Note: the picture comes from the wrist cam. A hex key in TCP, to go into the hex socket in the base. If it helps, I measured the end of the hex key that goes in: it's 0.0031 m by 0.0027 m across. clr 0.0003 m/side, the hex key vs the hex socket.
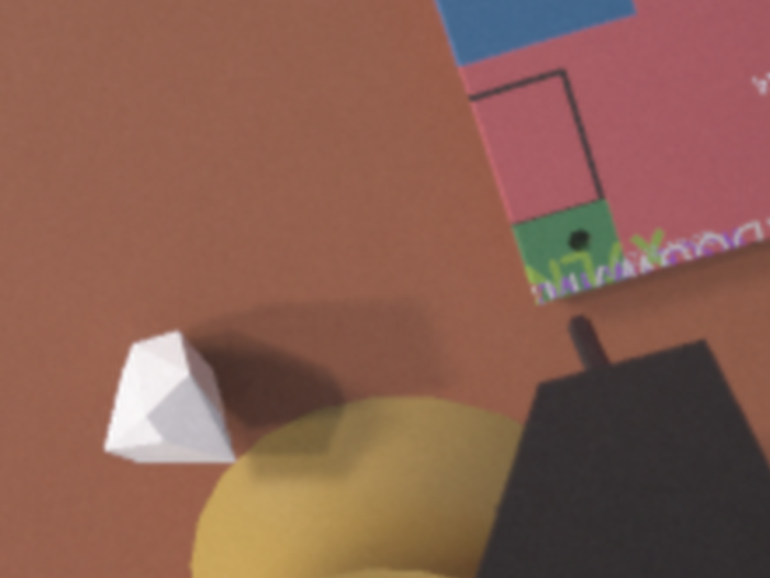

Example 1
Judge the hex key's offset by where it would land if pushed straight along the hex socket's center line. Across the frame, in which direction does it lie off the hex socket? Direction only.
left
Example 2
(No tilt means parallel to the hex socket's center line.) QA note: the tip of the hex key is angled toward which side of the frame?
Left
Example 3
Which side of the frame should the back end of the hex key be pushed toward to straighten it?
Left
